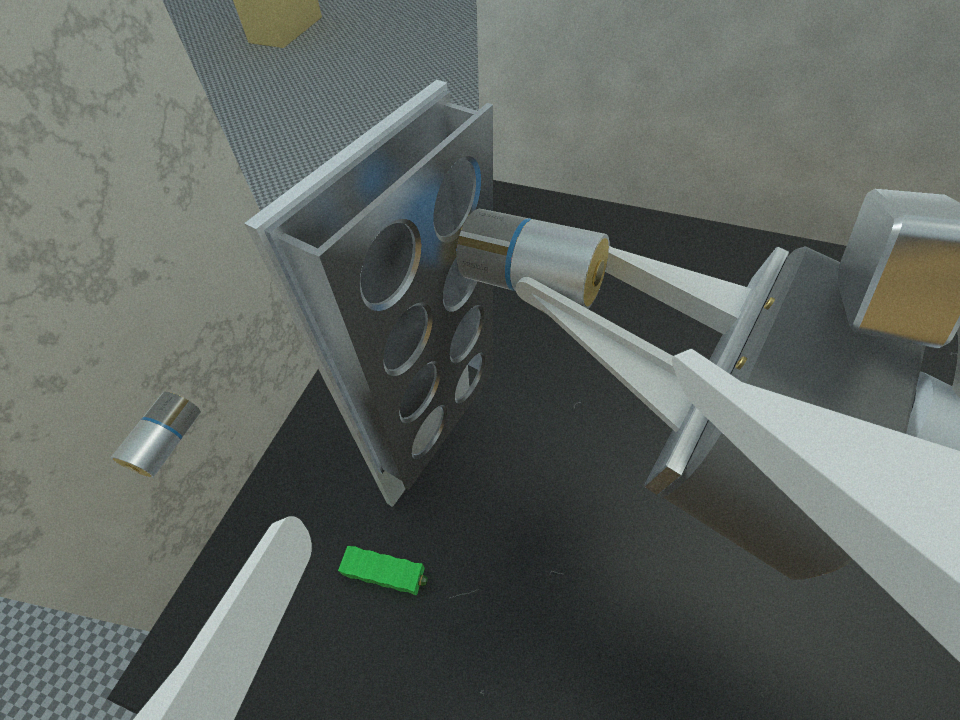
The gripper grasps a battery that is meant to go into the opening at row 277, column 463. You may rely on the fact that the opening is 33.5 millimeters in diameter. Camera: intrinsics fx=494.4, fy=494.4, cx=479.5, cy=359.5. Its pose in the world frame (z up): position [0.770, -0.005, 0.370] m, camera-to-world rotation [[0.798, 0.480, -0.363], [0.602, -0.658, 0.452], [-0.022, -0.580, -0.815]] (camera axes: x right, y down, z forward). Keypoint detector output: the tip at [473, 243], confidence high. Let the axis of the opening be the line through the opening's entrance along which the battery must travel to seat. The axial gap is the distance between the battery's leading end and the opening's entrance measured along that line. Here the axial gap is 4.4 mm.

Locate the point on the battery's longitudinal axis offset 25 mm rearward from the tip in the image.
[521, 255]

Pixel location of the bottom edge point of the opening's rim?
[451, 308]

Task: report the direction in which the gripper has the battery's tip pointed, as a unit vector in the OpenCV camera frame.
[-0.87, -0.30, 0.39]

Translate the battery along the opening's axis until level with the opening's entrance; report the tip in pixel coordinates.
[466, 240]

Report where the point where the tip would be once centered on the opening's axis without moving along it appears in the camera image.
[470, 280]

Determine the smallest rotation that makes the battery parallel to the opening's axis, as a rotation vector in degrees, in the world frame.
[-1, 7, -4]

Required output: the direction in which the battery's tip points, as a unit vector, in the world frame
[-0.98, -0.15, -0.13]

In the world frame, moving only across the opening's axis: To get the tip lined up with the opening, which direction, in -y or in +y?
-y

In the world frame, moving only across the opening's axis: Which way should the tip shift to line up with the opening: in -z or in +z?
-z

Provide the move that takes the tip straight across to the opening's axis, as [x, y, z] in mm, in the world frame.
[0.4, -4.1, -21.3]

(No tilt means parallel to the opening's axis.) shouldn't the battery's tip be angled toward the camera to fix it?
yes

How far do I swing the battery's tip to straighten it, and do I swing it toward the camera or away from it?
3°, toward the camera

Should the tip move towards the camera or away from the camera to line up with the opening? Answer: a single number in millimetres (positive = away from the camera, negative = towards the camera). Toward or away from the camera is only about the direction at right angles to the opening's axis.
13.3

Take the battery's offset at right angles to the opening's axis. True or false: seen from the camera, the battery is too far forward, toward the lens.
True

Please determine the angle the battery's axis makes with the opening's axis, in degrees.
8
